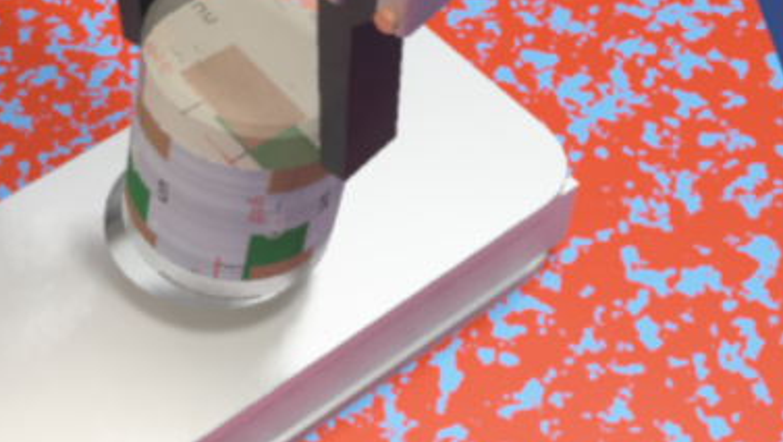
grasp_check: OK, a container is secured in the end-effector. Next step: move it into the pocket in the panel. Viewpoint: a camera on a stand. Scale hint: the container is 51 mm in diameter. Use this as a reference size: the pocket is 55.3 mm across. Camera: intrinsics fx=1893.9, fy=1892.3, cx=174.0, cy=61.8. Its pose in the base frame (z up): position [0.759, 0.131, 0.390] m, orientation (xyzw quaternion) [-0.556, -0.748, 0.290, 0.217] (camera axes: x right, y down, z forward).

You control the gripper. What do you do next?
Tilt the container's tail end 5° left, pivoting on its leading end. Move the container 3.4 mm left and 12.2 mm away from the camera. Then guide it straight in.
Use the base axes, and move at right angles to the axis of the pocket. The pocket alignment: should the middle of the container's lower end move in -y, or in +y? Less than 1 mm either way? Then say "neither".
-y
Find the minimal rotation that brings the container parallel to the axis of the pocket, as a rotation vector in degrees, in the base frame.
[5, 0, 0]
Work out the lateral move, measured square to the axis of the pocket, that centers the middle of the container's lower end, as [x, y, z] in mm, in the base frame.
[-10.9, -6.3, 0.0]
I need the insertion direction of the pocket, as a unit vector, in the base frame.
[0.00, 0.00, -1.00]
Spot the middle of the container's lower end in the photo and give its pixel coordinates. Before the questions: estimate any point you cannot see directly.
(227, 215)
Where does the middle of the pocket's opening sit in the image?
(213, 218)
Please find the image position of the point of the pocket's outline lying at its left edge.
(103, 215)
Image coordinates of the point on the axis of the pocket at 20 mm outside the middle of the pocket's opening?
(214, 168)
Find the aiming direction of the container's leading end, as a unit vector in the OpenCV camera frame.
[-0.09, 0.65, 0.75]
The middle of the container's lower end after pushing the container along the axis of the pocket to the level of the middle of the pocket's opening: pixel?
(225, 258)
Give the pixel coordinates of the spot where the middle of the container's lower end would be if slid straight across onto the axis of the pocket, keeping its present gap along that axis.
(214, 175)
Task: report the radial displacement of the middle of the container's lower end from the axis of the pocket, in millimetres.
12.7
